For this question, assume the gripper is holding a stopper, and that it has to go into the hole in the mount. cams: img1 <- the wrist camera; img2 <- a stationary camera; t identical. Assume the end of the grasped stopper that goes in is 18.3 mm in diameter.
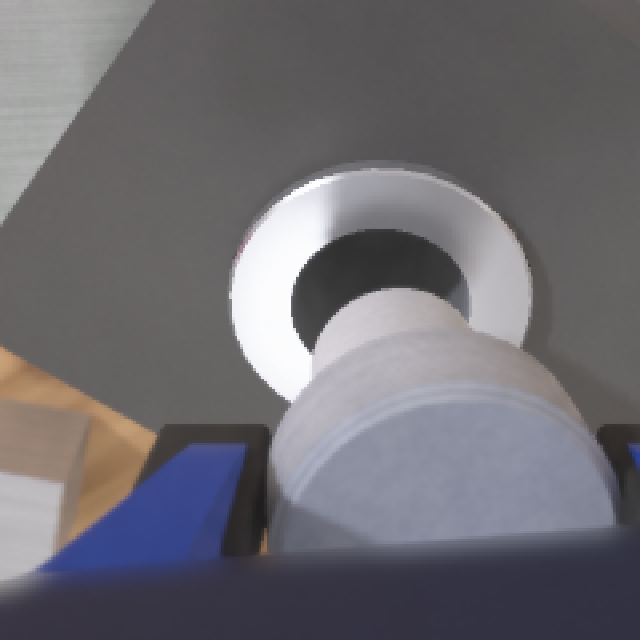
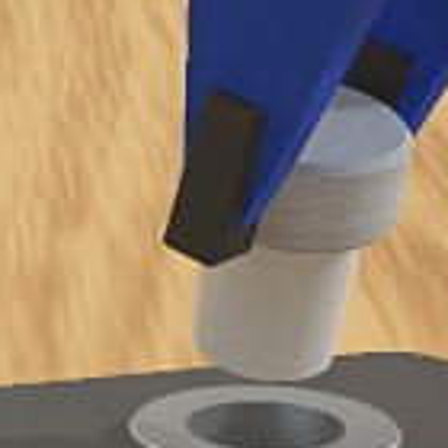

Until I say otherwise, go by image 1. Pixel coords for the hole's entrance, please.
[380, 308]
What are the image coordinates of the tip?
[395, 367]
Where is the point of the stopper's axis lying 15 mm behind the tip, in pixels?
[420, 449]
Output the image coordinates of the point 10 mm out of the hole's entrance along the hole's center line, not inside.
[381, 365]
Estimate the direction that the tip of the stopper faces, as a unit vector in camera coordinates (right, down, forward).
[-0.11, -0.23, 0.97]
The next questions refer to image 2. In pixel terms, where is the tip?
[262, 346]
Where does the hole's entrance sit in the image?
[265, 425]
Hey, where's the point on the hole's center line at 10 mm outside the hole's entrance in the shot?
[269, 345]
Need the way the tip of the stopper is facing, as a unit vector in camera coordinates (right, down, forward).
[-0.11, 0.81, 0.58]
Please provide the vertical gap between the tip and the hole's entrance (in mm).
10.2
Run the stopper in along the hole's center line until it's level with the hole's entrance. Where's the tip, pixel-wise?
[258, 428]
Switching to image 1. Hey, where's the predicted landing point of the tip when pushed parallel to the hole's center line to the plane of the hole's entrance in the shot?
[393, 309]
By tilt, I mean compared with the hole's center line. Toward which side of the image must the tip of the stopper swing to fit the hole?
Right
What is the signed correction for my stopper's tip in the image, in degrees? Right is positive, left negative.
6.8°
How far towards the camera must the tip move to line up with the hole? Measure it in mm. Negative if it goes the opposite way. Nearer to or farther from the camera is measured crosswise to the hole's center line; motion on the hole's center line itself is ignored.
0.2
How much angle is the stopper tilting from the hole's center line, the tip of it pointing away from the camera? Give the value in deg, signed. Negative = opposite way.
10.4
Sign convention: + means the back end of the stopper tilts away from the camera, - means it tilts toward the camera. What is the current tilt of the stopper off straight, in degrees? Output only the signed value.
-10.4
